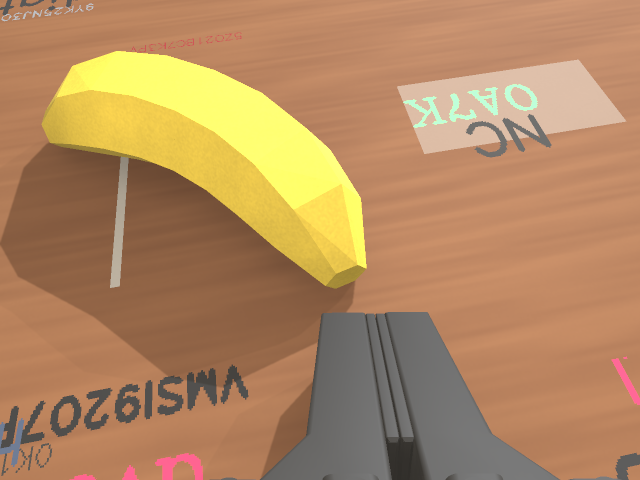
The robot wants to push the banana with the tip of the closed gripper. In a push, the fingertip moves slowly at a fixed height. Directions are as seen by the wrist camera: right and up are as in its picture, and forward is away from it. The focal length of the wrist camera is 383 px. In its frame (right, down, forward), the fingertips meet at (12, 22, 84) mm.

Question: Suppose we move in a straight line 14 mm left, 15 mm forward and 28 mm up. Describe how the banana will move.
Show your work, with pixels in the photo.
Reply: The push goes from (373, 338) to (312, 215).
In the photo, it goes mostly up.
The center of mass is at (203, 142). Projected to the push's height, it's at (209, 155).
The push's line passes right of the center of mass.
Pushing up, right of the center of mass, turns it counterclockwise.
Answer: It slides, and turns counterclockwise by about 15° (seen from above).
